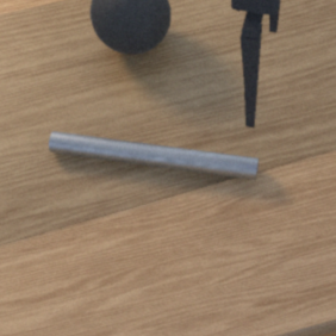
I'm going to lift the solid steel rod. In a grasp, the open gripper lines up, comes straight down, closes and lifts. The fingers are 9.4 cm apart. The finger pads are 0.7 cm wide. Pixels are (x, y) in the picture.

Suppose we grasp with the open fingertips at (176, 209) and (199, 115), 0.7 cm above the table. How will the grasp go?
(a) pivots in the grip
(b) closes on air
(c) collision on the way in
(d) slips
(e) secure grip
e
